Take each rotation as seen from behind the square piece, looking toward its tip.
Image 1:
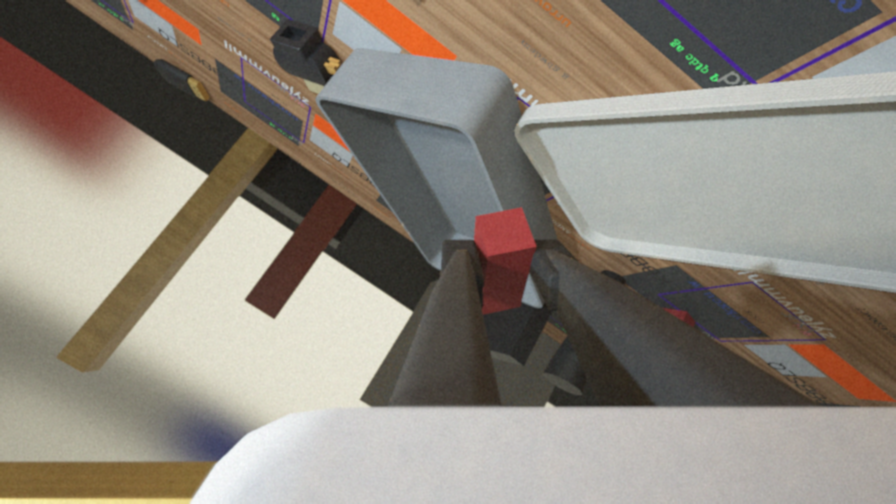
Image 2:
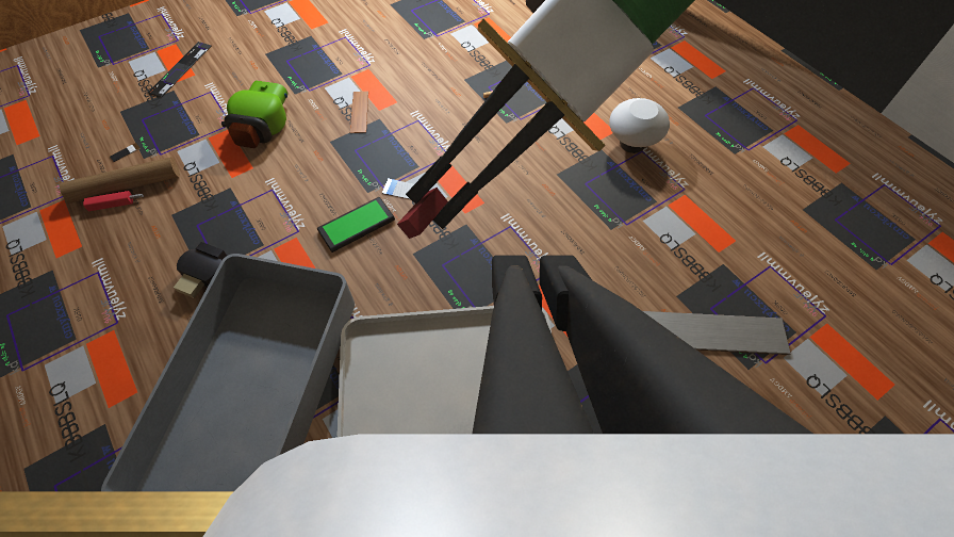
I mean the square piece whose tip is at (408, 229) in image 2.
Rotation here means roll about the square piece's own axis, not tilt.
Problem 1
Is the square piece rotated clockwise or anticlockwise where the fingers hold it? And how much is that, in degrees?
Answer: Anticlockwise, 13 degrees
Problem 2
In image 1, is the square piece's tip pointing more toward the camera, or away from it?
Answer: Away
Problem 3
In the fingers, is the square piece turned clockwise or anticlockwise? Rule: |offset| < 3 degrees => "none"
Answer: Anticlockwise
